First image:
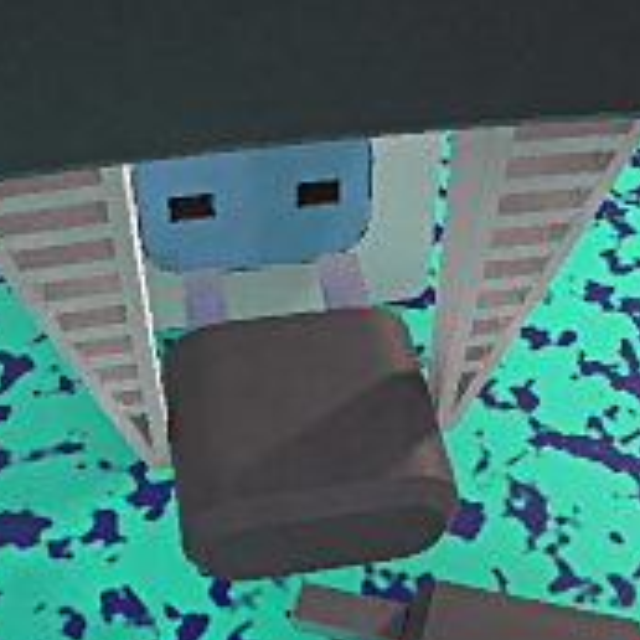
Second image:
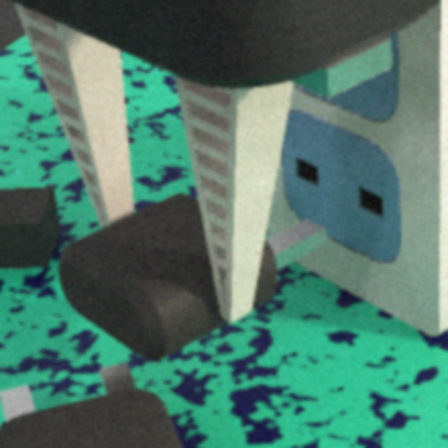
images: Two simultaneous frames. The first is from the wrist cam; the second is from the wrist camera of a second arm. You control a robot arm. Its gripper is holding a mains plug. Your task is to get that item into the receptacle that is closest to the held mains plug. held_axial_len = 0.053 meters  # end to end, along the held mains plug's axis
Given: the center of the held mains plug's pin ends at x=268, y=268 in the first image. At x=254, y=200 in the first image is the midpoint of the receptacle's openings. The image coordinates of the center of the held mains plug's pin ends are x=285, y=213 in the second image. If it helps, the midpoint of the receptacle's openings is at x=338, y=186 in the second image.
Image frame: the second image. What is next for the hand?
It's lined up and straight, so slide it straight in.
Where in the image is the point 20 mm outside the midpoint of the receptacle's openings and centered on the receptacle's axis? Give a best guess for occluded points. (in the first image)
x=271, y=280
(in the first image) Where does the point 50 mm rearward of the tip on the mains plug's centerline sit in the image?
x=322, y=528
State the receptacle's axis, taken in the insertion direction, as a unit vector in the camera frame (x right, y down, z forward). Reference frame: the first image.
[-0.16, -0.76, 0.62]
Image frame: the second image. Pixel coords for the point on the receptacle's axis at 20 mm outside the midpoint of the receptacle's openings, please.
x=276, y=218
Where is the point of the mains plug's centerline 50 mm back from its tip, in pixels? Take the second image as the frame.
x=111, y=301
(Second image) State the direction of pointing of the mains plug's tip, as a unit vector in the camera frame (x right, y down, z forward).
[0.74, -0.37, 0.56]
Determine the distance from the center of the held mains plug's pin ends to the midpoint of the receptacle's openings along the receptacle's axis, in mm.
17.2 mm
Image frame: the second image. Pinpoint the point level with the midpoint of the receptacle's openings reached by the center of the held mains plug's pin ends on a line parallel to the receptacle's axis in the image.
x=338, y=186
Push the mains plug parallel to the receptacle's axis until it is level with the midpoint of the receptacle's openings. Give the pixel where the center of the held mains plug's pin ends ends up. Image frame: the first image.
x=254, y=200
